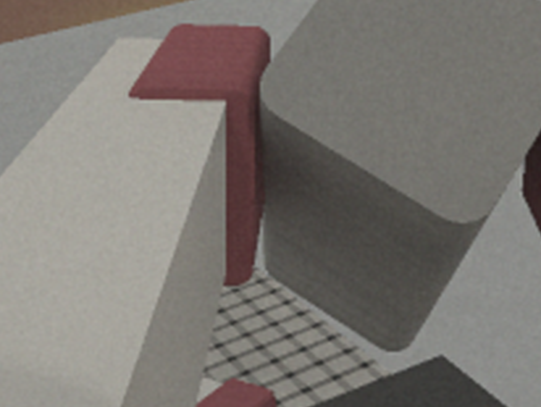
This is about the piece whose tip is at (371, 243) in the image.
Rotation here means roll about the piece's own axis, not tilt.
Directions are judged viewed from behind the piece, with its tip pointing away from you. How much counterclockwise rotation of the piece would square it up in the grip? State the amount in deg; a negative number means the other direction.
31

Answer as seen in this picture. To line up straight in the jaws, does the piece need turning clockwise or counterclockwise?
counterclockwise

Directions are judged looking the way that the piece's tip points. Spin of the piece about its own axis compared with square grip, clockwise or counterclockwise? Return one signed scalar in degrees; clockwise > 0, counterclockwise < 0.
31
